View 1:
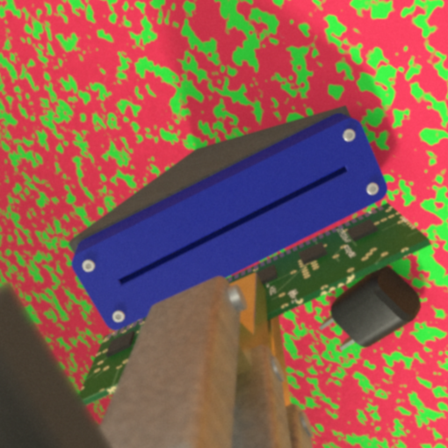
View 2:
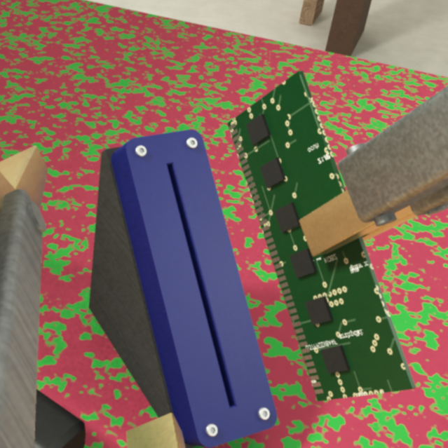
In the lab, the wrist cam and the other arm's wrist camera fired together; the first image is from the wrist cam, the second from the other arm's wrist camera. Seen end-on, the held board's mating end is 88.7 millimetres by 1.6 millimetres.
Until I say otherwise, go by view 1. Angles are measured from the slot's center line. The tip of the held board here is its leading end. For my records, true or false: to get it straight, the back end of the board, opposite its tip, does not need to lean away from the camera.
False
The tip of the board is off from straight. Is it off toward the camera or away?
away
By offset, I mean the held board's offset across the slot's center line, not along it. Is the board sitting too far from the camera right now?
No
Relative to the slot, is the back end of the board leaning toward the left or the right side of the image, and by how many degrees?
Toward the left side, 5 degrees
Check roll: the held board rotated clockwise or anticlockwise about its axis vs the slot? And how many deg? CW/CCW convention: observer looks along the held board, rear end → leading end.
0°
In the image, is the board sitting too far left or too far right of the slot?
Left
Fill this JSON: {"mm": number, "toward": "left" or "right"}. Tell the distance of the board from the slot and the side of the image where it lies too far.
{"mm": 2, "toward": "left"}
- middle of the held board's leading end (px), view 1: [245, 272]
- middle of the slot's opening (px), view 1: [233, 225]
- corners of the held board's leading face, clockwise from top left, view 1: [111, 332], [380, 205], [382, 210], [113, 337]
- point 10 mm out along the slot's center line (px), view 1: [237, 233]
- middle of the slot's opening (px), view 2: [200, 281]
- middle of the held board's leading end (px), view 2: [272, 255]
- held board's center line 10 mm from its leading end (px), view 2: [291, 247]
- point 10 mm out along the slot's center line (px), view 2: [213, 278]
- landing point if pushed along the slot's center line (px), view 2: [201, 276]
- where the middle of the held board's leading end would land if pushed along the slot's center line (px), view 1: [228, 225]
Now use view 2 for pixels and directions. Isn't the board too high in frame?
Yes
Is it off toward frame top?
Yes
